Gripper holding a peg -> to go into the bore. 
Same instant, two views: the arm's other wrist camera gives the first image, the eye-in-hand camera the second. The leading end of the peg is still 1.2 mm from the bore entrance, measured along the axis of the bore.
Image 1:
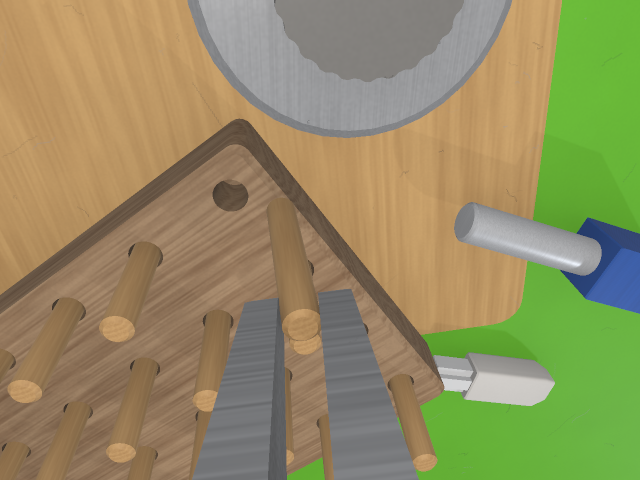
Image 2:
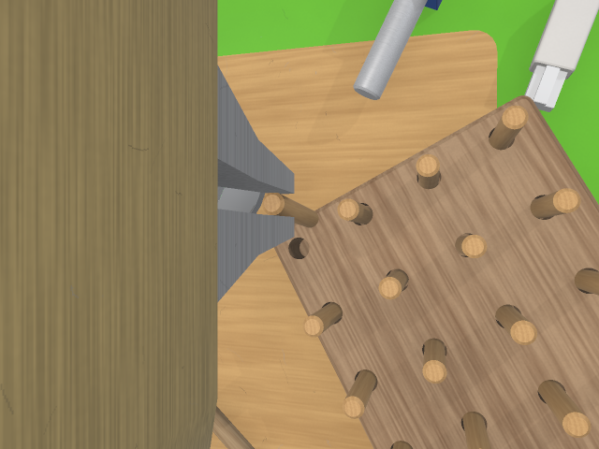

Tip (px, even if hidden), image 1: (280, 208)
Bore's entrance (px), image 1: (230, 195)
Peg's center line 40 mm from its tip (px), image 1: (297, 300)
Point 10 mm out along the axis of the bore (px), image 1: (227, 213)
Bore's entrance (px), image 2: (298, 248)
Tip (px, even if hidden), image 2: (310, 218)
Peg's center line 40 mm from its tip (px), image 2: (280, 206)
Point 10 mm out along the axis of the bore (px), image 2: (291, 248)
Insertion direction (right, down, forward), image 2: [0.28, 0.03, 0.96]
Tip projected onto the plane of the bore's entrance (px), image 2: (311, 219)
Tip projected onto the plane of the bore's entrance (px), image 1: (280, 206)
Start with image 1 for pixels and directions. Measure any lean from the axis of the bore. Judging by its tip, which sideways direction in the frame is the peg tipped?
Left
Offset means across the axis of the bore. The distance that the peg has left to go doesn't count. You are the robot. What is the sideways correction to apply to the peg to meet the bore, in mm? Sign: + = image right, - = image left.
-13 mm
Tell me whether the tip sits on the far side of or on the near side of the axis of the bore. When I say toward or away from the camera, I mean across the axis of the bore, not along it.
Far side
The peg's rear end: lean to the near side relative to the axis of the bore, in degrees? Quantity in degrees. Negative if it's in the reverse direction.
0
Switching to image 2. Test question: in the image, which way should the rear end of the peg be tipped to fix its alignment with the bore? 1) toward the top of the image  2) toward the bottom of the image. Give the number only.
2
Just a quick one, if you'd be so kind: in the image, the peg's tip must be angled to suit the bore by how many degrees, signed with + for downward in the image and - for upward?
-3°
